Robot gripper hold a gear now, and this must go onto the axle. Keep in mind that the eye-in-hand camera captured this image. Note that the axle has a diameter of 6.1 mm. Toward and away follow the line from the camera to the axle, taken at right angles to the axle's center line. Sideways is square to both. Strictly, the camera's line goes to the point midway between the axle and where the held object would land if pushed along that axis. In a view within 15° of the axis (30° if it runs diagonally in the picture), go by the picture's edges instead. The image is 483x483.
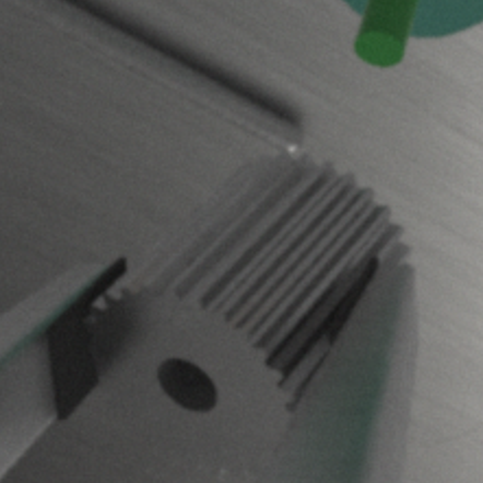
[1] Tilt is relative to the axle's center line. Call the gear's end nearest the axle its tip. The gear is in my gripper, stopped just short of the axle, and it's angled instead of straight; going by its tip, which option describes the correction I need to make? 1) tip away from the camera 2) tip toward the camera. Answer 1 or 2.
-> 2
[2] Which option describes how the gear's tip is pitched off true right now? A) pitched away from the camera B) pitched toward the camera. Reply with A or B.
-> A
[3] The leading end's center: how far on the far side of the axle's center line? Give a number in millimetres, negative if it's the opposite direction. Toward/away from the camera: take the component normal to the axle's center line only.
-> 0.6
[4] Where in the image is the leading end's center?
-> (317, 242)
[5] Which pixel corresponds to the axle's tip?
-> (379, 49)
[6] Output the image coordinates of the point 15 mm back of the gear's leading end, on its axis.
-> (235, 332)
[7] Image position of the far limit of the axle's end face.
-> (374, 66)
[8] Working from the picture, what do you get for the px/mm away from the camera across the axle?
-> 5.6
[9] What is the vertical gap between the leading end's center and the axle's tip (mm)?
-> 28.5
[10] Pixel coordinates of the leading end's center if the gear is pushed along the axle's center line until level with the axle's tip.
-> (373, 52)
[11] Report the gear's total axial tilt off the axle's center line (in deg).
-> 22
